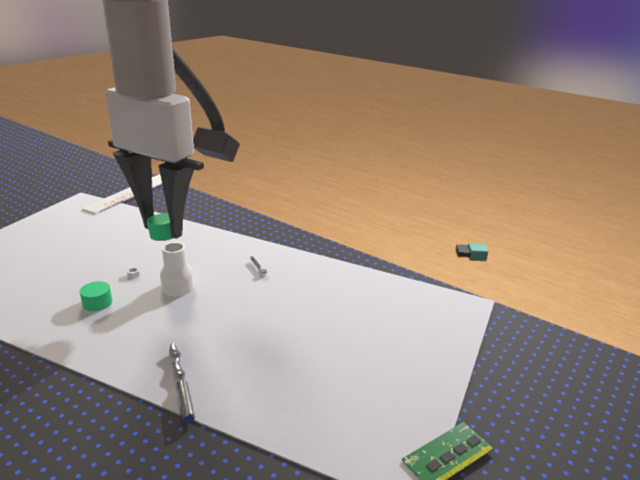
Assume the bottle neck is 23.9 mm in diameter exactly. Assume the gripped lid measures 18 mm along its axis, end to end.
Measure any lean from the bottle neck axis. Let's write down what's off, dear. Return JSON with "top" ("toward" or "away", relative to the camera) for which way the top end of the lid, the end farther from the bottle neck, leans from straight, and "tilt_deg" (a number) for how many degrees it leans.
{"top": "away", "tilt_deg": 4}
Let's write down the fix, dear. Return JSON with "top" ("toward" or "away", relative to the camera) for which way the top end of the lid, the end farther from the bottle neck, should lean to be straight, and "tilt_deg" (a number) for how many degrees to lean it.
{"top": "toward", "tilt_deg": 4}
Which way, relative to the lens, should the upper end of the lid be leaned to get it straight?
Toward the lens
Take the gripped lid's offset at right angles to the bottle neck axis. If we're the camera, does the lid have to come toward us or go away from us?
away from us
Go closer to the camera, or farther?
Farther.
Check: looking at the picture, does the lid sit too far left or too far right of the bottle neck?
Too far left
